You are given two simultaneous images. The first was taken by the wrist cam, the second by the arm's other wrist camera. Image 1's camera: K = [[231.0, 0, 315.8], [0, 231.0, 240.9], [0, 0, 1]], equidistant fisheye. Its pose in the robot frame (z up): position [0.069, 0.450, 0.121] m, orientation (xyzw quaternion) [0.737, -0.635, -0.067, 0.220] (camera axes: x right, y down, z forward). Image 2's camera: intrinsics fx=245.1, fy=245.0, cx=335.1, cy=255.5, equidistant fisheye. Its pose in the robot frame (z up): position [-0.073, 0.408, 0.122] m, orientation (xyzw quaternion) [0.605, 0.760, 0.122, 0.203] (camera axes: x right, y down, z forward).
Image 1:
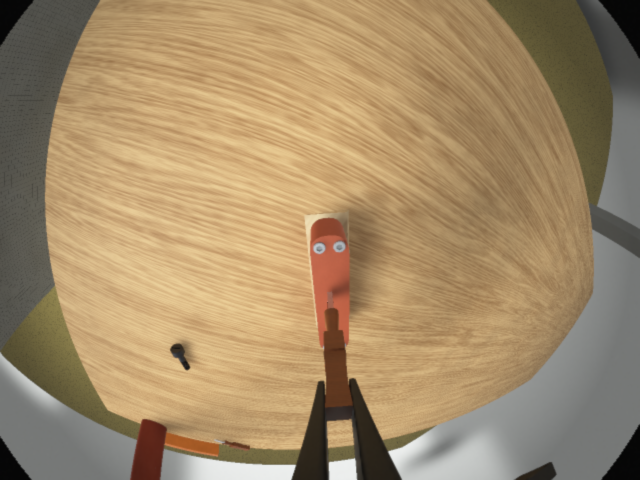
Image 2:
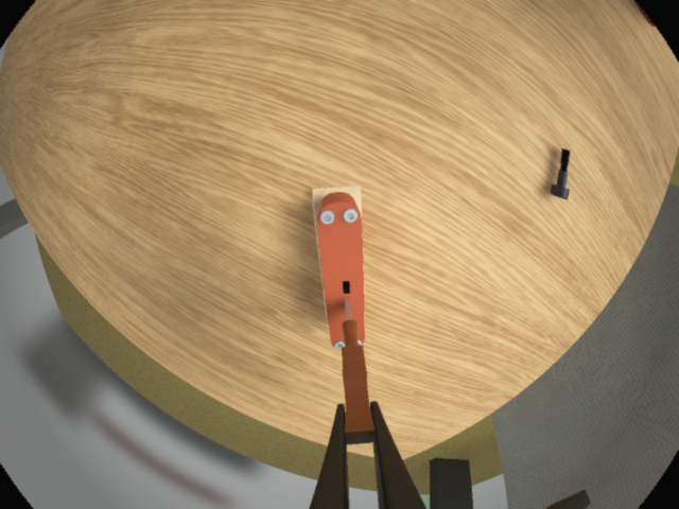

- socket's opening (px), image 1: (330, 306)
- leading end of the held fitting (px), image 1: (329, 296)
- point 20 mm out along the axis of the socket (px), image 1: (332, 332)
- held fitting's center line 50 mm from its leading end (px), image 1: (336, 377)
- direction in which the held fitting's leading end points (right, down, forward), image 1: [0.00, -0.39, 0.92]
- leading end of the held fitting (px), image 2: (347, 305)
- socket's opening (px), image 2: (346, 287)
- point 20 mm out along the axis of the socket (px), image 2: (348, 314)
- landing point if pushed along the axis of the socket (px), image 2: (347, 302)
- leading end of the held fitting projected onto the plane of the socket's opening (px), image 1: (329, 293)
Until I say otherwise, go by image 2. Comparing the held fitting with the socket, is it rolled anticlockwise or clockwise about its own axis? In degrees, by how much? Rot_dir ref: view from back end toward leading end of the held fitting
0°
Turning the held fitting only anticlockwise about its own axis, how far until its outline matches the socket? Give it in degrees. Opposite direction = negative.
0
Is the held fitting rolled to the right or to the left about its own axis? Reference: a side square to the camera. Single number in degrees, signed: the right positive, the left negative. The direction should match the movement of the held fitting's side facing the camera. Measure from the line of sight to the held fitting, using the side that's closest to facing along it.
1
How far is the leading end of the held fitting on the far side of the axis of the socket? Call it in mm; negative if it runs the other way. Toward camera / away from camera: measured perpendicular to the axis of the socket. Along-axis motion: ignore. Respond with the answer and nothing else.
9.0
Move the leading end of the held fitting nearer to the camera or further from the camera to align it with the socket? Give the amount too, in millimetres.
nearer, 9.0 mm
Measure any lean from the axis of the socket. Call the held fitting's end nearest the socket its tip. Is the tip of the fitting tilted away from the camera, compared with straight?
No
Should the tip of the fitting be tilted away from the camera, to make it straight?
Yes
